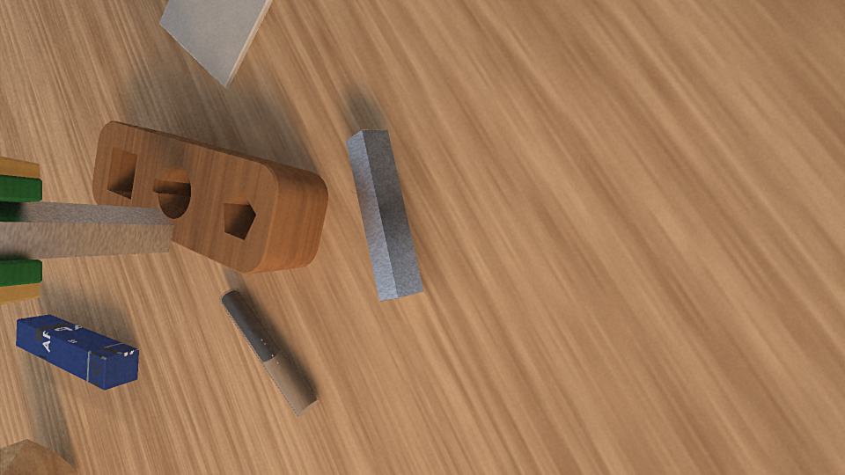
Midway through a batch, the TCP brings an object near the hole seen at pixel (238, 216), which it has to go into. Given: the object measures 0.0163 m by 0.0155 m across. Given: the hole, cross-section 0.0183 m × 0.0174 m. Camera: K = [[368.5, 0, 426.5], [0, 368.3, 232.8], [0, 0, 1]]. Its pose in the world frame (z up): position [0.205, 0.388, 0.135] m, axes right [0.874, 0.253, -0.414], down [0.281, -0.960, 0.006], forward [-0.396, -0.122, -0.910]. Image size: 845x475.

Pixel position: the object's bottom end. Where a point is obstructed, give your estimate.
(159, 232)
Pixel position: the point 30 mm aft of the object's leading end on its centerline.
(49, 232)
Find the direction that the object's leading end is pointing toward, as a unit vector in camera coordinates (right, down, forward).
[0.34, 0.00, 0.94]
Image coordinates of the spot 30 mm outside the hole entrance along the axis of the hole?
(151, 212)
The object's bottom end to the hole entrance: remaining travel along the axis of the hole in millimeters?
17.4 mm
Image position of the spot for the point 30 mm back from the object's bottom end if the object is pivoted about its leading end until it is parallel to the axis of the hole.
(44, 232)
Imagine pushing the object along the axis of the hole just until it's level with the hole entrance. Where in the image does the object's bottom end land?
(206, 232)
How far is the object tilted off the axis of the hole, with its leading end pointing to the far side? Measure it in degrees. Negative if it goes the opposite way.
4.6
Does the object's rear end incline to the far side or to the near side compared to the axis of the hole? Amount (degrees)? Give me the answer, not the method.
near side, 4.6°
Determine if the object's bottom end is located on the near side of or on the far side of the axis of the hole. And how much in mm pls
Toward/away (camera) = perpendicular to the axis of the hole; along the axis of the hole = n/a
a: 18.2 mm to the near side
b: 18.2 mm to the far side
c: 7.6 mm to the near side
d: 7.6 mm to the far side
b
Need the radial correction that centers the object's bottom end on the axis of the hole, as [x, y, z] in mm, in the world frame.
[15.9, 10.9, 0.0]
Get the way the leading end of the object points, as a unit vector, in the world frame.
[-0.08, -0.03, -1.00]
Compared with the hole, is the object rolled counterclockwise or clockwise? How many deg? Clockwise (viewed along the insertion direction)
counterclockwise, 15.4°
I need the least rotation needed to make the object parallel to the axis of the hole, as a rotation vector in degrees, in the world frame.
[1, -4, 0]
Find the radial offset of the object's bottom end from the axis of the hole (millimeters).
19.3 mm
